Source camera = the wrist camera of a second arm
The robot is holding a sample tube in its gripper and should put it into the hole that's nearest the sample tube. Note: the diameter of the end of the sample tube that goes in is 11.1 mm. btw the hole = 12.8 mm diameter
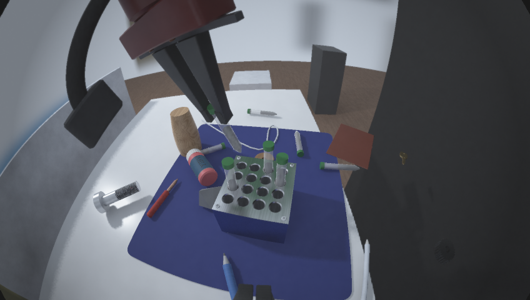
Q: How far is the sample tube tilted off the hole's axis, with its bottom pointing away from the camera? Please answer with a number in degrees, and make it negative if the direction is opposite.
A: 7
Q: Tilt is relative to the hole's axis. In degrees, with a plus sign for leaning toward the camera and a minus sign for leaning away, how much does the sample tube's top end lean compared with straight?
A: +7°
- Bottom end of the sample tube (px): (240, 151)
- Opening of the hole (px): (241, 165)
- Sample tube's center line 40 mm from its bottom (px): (227, 130)
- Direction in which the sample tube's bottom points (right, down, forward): [0.27, 0.60, 0.76]
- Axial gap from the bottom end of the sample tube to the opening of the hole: 24.4 mm
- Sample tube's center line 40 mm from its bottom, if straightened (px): (237, 125)
